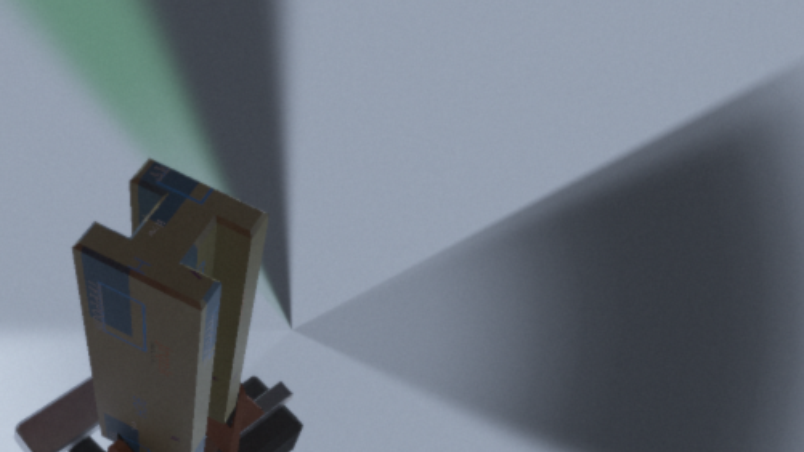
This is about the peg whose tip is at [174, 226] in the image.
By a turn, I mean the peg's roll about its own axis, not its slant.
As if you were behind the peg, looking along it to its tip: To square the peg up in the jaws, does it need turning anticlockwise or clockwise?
anticlockwise
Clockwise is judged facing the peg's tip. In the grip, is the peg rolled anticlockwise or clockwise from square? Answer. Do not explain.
anticlockwise
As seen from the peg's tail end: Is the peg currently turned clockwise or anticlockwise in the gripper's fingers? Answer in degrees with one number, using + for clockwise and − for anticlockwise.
21
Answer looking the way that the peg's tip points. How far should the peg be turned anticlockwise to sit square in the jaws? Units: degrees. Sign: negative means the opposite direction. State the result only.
21
